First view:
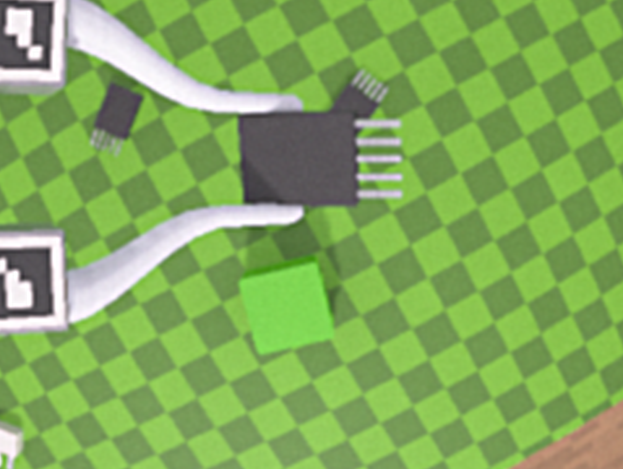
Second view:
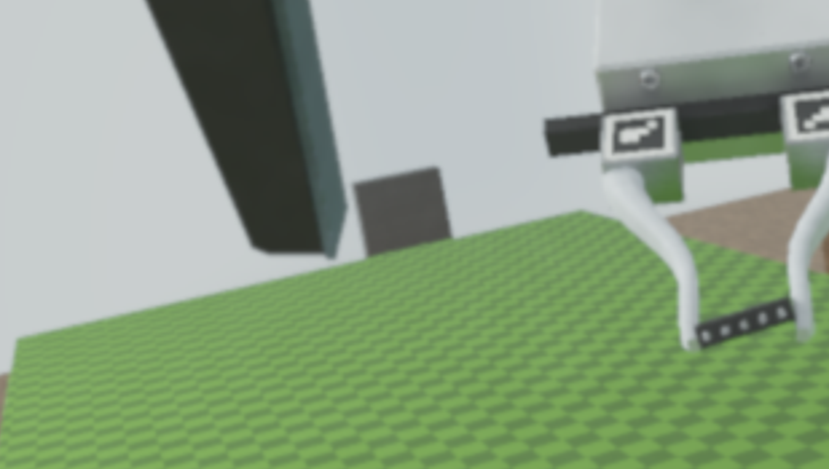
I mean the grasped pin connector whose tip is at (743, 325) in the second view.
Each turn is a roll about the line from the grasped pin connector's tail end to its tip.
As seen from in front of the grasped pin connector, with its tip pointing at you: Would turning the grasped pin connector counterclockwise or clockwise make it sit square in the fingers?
Clockwise
